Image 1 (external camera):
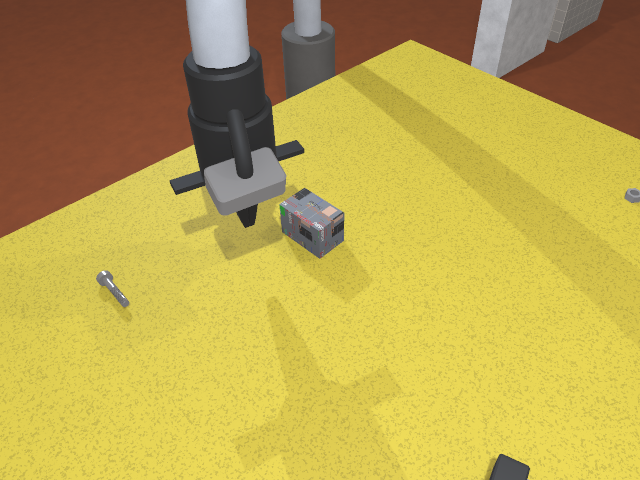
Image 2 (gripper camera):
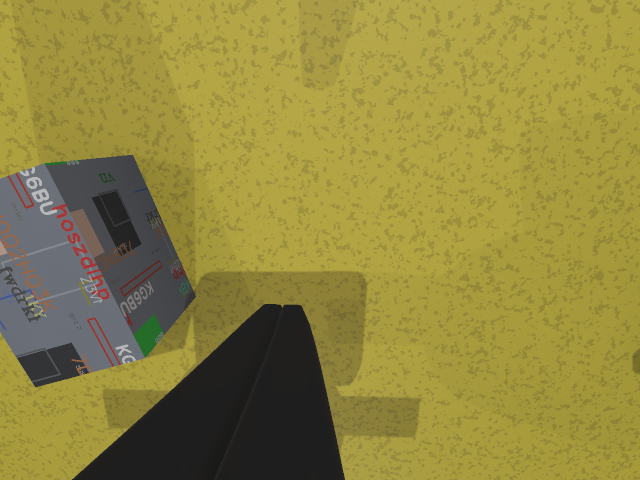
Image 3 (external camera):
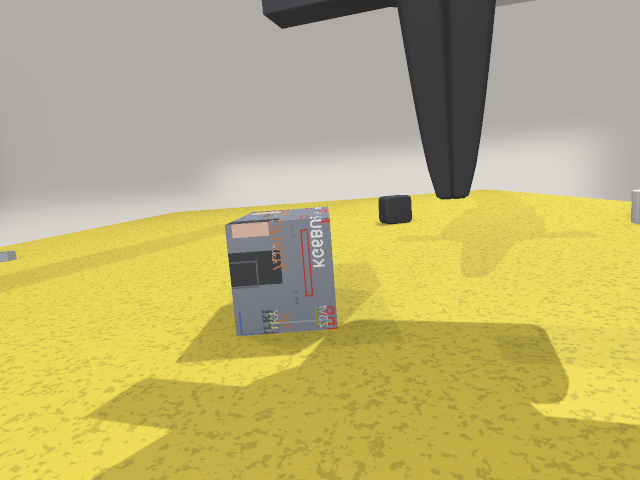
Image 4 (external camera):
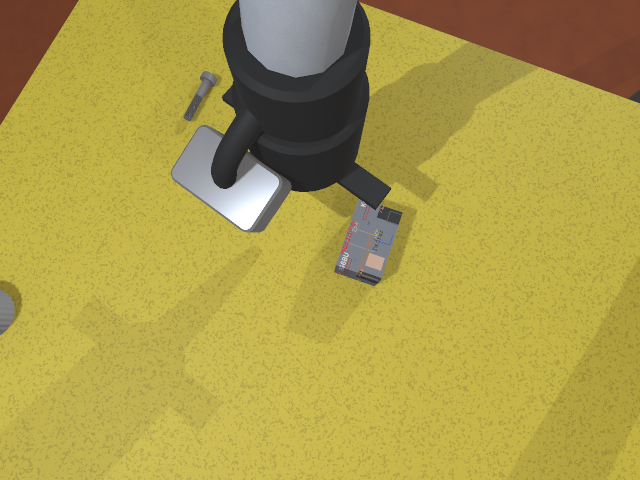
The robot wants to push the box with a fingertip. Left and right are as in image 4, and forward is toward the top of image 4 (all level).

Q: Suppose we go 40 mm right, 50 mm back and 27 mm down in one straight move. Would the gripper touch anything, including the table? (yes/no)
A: yes
